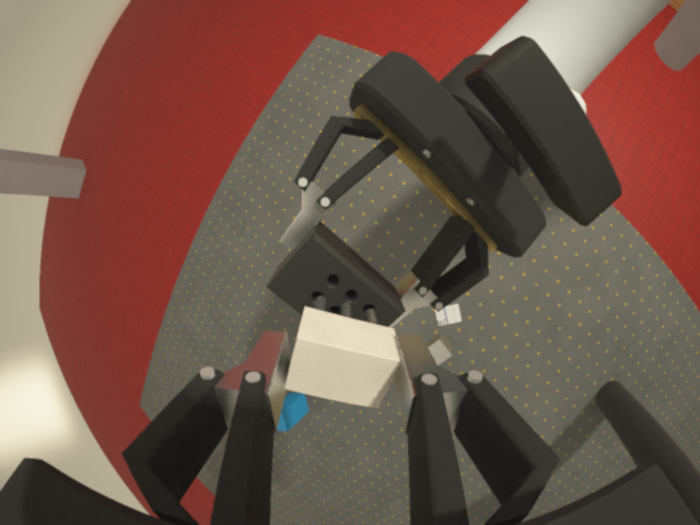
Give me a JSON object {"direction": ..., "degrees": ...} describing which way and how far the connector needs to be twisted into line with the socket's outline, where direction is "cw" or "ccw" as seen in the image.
{"direction": "cw", "degrees": 26.1}

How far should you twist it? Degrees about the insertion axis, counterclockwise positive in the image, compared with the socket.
-26.1

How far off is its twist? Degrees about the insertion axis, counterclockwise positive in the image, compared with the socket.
+26.1

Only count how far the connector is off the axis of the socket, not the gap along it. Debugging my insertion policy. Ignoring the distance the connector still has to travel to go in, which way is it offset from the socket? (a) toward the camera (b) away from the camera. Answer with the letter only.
b

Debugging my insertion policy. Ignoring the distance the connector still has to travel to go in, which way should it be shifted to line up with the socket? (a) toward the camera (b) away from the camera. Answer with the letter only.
a

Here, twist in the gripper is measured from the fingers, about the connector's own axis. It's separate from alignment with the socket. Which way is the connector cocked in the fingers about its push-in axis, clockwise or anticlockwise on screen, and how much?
clockwise, 15.4°

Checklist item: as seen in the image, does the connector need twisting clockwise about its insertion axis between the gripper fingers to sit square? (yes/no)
No
